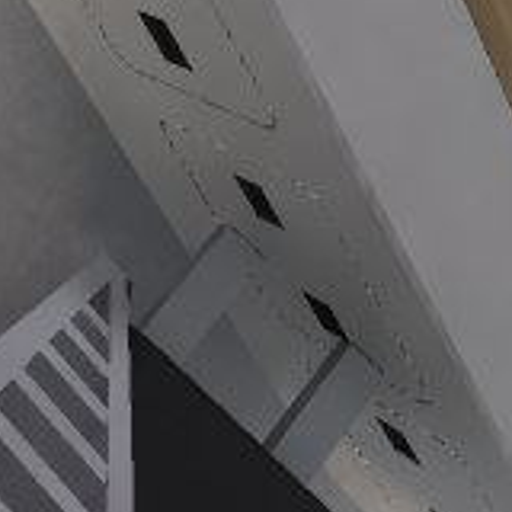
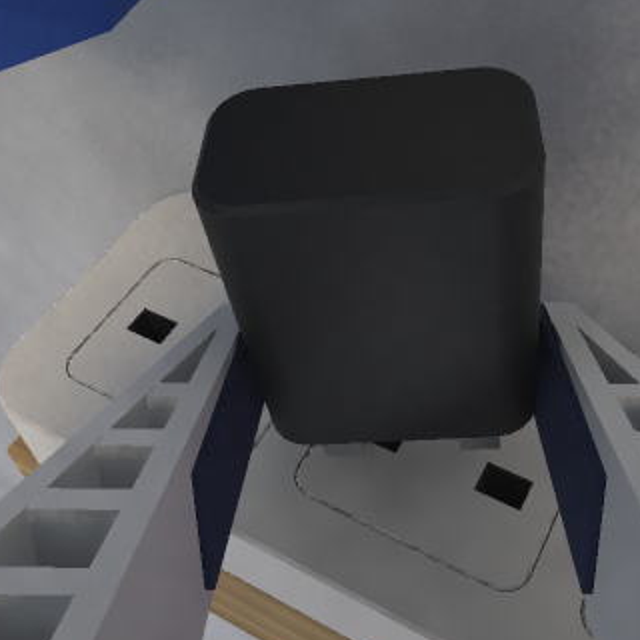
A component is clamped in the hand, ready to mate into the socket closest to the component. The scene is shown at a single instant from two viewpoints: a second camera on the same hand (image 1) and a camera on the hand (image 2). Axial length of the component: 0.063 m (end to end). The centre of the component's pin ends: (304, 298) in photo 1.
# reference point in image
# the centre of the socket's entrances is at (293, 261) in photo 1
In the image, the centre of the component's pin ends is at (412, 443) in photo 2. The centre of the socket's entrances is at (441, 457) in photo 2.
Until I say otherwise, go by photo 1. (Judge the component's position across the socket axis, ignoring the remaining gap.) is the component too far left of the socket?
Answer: no
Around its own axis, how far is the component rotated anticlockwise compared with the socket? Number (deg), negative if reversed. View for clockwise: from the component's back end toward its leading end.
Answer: +27
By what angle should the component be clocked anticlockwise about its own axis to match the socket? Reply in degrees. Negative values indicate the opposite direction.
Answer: -27
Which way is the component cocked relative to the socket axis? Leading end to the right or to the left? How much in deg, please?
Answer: left, 4°
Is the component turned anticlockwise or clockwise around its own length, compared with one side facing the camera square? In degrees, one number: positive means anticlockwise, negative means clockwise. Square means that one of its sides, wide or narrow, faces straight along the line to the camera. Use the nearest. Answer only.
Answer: -19
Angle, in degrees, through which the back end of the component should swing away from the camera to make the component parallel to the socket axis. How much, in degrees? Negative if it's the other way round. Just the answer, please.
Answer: -4
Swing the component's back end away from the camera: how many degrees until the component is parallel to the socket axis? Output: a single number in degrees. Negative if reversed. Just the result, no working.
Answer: -4
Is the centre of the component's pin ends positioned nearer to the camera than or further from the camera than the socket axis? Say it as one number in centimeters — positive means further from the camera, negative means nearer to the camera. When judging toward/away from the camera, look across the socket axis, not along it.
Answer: +0.31
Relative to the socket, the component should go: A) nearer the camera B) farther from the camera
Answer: A
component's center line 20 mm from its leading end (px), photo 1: (202, 429)
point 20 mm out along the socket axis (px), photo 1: (182, 381)
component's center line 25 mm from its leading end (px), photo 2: (397, 348)
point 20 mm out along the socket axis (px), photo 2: (446, 390)
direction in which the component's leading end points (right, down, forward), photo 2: [0.13, 0.67, 0.73]
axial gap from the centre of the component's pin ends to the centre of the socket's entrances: 0.15 cm
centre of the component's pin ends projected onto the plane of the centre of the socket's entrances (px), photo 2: (411, 448)
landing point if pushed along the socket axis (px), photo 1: (312, 289)
